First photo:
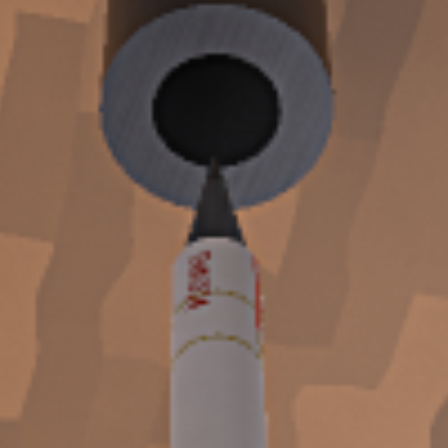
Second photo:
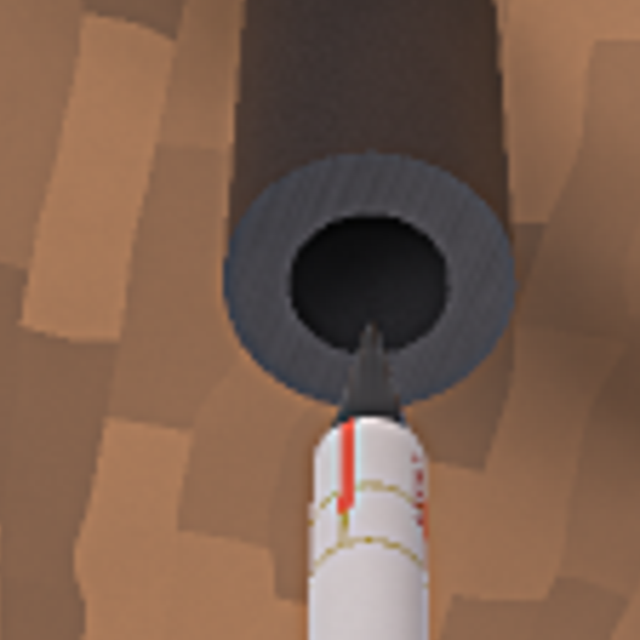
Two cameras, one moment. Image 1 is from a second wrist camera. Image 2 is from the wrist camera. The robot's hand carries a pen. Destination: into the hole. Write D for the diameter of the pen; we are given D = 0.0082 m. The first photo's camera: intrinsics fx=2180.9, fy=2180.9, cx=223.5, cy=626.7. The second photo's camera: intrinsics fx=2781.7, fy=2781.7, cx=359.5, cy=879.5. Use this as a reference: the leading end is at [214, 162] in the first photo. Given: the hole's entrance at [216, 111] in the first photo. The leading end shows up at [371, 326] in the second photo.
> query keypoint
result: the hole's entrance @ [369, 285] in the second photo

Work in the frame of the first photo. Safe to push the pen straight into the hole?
Yes. It's lined up and straight, so push it straight in.
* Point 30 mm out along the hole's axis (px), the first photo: [217, 282]
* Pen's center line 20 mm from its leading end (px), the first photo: [216, 279]
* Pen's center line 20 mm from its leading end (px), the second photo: [369, 471]
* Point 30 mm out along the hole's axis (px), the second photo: [368, 502]
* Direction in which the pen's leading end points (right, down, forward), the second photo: [0.01, -0.68, 0.73]
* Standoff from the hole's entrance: 7.8 mm
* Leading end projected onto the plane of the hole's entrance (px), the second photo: [371, 274]
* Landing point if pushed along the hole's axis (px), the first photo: [214, 121]

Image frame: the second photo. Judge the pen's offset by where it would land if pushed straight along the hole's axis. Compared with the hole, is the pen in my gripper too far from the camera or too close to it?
It's too close to the camera.

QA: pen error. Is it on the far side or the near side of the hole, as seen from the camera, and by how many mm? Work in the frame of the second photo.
Near side, 1.1 mm
